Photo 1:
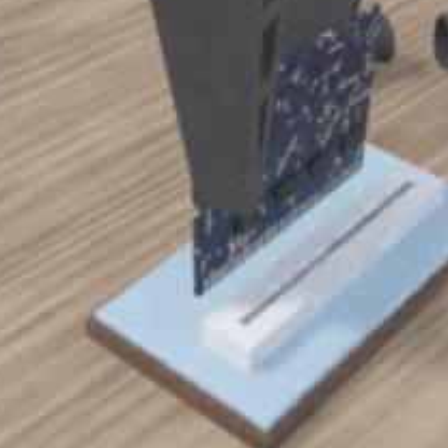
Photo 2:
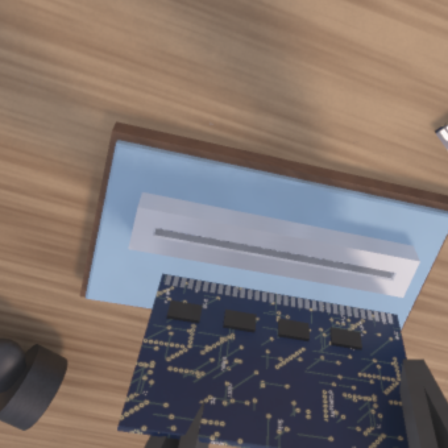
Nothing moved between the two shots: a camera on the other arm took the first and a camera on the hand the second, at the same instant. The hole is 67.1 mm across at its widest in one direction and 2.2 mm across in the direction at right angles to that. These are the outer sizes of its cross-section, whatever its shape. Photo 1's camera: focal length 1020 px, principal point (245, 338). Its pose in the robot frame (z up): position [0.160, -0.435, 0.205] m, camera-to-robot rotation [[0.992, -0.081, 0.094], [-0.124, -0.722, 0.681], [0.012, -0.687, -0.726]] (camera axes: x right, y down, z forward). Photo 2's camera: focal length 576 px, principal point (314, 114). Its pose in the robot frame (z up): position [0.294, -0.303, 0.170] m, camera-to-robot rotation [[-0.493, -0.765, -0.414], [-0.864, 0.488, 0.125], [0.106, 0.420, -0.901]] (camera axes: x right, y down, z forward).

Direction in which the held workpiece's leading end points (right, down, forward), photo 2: [-0.04, -0.44, 0.90]
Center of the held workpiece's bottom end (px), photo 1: (284, 227)
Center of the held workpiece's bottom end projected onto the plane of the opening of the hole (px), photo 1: (284, 234)

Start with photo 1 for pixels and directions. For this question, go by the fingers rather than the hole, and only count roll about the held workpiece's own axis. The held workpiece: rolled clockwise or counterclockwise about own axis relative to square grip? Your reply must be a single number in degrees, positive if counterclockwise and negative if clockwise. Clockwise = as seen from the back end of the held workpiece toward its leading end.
-15
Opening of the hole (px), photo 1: (333, 246)
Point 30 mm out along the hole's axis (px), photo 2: (286, 341)
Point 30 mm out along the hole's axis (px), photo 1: (343, 142)
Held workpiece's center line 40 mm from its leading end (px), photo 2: (280, 431)
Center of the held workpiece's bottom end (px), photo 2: (282, 296)
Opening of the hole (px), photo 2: (279, 255)
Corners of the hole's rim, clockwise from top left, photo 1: (240, 318), (406, 180), (413, 183), (247, 323)
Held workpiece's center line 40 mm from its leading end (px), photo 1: (293, 74)
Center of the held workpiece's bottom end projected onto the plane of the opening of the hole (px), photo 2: (282, 290)

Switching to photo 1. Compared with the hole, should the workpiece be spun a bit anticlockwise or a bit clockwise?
clockwise

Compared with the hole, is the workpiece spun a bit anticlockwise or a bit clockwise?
anticlockwise

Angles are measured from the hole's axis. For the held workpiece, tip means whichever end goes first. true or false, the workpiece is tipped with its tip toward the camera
true

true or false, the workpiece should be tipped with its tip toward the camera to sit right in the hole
false

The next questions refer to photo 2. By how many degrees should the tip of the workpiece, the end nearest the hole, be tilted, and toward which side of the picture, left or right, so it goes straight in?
4° to the left

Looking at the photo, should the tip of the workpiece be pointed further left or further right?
It should be pointed further left.

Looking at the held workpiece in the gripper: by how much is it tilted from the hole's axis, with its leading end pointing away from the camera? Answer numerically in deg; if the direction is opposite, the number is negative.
-1

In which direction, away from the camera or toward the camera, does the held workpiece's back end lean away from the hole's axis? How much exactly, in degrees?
Away, 1 degree
